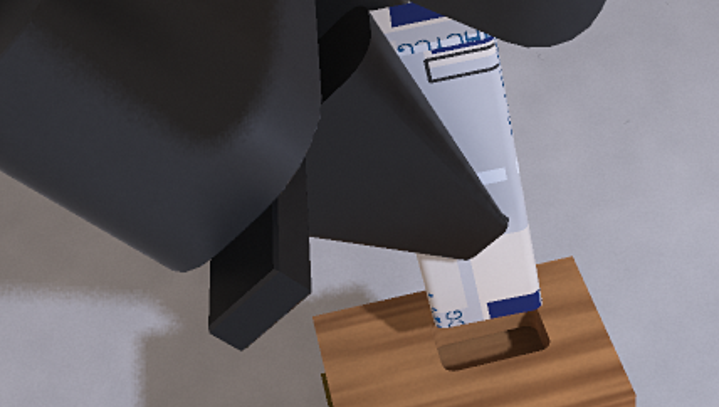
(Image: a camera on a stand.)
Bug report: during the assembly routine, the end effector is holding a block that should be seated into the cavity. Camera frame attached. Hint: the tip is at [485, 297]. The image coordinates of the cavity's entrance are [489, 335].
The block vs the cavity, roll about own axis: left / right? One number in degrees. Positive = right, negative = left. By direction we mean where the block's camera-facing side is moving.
-7
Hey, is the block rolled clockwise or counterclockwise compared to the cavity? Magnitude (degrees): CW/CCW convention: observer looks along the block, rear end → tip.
Clockwise, 7 deg
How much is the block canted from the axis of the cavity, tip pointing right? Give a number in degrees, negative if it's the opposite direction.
5
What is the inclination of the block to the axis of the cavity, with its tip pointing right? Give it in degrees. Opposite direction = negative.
5
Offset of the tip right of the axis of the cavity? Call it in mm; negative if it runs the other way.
-0.1
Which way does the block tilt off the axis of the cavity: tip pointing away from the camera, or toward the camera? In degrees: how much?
Away, 1 deg
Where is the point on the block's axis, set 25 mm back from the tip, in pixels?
[463, 198]
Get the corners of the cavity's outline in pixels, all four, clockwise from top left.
[428, 322], [532, 298], [553, 347], [444, 373]
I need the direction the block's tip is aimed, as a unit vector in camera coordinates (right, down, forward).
[0.15, 0.65, 0.74]
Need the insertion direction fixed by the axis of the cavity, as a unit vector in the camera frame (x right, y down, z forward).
[0.07, 0.68, 0.73]
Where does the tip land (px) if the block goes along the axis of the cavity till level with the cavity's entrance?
[489, 338]
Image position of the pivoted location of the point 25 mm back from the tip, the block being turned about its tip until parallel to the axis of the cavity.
[475, 195]
